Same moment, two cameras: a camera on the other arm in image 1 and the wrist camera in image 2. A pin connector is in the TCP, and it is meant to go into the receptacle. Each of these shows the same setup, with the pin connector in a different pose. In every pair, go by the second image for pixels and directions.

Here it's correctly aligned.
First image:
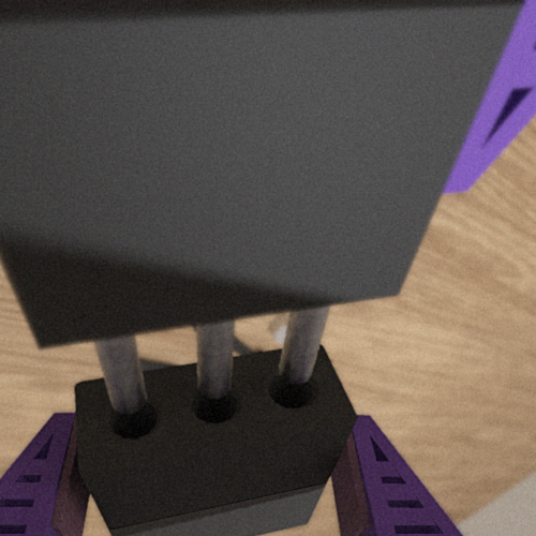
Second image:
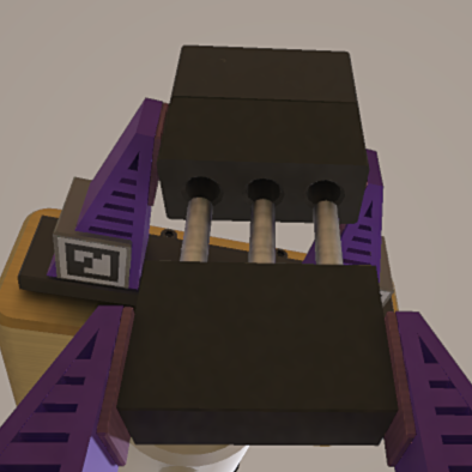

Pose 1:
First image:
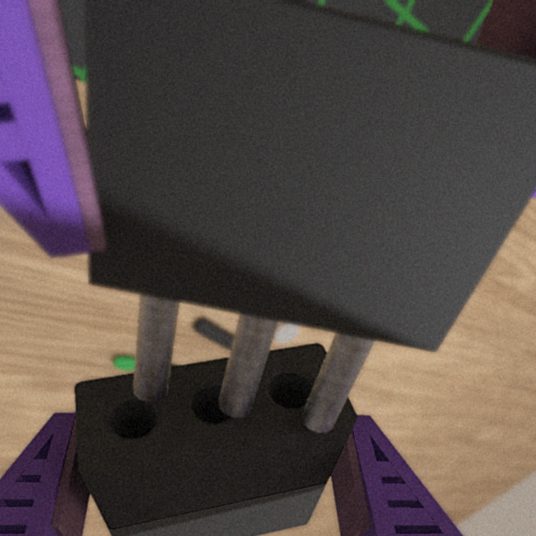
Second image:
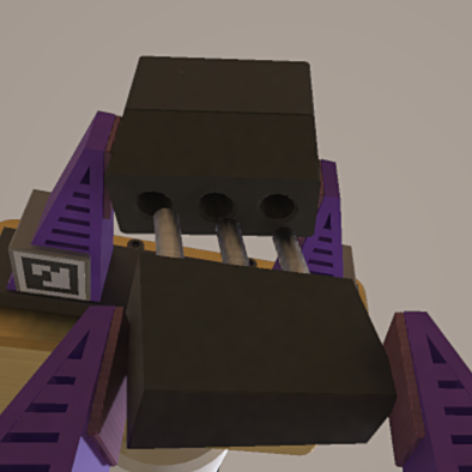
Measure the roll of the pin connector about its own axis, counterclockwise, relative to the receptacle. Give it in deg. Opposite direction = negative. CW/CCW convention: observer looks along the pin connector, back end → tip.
-19
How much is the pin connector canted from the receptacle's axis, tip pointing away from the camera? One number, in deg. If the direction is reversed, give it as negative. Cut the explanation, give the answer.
10
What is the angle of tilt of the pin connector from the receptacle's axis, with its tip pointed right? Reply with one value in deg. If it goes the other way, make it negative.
-10
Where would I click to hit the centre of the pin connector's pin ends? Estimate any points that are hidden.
(227, 227)
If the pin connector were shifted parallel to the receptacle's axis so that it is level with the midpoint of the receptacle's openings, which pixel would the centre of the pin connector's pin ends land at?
(228, 218)

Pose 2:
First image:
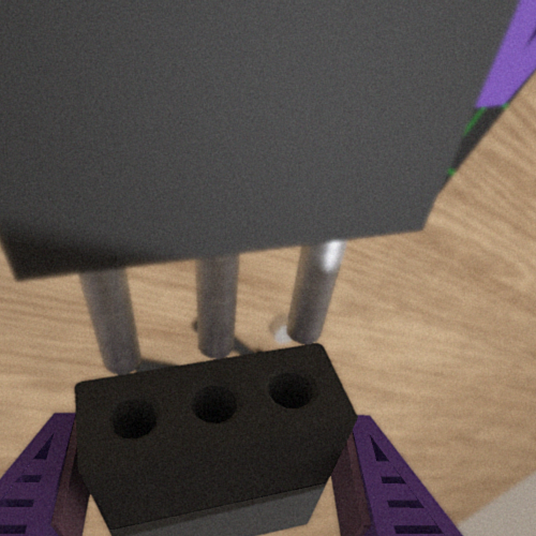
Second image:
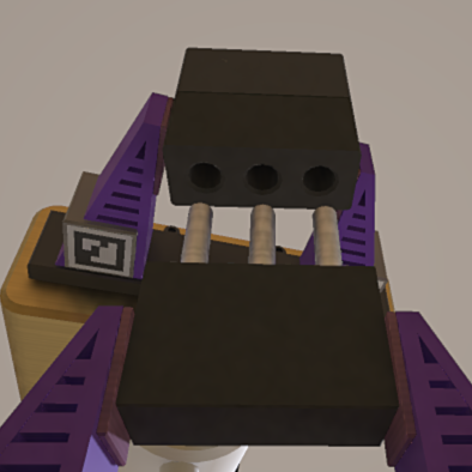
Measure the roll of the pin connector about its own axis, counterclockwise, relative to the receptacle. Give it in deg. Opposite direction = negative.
0
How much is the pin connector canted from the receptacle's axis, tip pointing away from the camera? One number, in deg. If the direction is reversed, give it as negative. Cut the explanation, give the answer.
0
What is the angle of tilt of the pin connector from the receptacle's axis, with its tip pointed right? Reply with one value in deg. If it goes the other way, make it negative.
0
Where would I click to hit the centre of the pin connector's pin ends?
(263, 213)
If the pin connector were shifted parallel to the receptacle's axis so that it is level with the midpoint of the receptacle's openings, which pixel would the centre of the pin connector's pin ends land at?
(263, 176)

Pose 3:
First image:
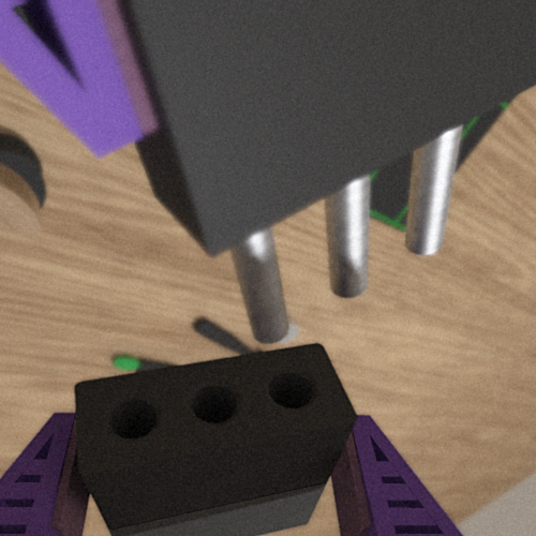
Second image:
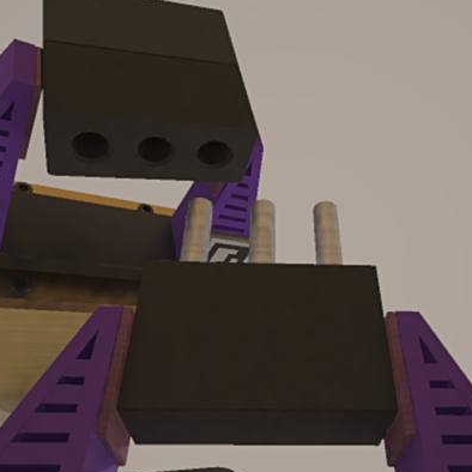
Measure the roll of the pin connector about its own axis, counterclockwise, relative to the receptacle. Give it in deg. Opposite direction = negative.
15
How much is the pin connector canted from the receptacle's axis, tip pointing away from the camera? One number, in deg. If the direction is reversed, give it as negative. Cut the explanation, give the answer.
8
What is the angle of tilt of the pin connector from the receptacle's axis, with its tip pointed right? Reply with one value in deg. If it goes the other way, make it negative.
13
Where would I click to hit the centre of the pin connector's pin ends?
(263, 208)
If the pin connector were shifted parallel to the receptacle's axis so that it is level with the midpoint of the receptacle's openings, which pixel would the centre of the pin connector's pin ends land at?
(246, 147)
